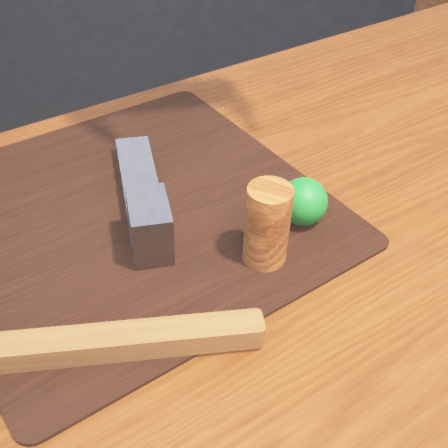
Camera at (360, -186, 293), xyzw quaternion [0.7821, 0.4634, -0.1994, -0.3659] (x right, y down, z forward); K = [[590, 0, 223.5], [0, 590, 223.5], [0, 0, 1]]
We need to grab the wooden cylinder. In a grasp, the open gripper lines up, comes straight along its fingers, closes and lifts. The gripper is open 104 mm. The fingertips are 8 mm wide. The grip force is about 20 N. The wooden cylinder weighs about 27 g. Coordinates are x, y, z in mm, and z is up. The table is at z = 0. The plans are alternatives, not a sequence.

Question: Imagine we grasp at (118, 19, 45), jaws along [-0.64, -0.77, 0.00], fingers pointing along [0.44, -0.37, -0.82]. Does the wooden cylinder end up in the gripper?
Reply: No.

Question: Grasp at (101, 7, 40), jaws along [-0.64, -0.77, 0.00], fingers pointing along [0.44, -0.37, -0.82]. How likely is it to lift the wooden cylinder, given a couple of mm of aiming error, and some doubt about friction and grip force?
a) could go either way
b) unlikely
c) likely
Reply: b

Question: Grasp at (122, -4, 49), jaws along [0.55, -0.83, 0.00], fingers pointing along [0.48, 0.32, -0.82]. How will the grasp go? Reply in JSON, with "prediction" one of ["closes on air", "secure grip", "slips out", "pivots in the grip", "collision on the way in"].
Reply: {"prediction": "secure grip"}

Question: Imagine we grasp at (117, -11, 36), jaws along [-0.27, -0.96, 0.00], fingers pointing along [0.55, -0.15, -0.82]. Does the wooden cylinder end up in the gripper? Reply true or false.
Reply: true

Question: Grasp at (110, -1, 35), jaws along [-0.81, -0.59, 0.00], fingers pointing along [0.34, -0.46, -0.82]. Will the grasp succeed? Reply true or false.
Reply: true
